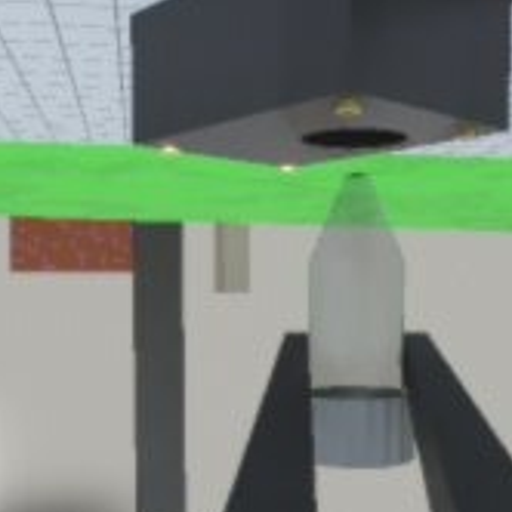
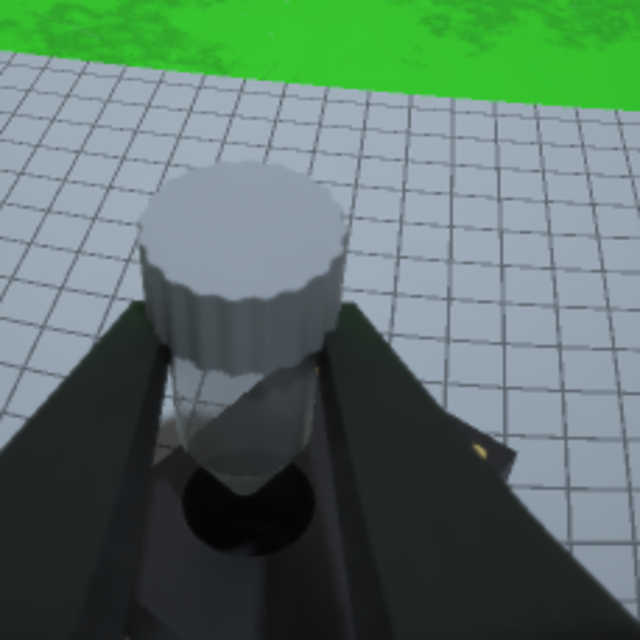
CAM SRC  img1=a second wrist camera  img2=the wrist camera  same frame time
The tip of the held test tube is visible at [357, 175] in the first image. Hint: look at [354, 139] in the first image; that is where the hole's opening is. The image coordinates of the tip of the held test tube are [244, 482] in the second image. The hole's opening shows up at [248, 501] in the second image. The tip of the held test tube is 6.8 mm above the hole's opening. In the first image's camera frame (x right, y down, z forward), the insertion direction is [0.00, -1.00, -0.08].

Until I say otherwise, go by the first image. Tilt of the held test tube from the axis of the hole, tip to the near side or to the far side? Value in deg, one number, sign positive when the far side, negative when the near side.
0.0
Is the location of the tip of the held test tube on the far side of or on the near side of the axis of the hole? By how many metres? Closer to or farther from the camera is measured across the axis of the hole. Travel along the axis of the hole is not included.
Near side, 0.0005 m
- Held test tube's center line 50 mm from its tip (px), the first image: [355, 436]
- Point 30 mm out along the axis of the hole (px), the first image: [353, 298]
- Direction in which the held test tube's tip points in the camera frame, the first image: [0.00, -1.00, -0.08]
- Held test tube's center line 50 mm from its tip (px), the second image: [242, 250]
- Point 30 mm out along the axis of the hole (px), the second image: [248, 389]
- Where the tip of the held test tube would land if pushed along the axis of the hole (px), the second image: [244, 504]
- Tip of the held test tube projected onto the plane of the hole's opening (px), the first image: [357, 138]
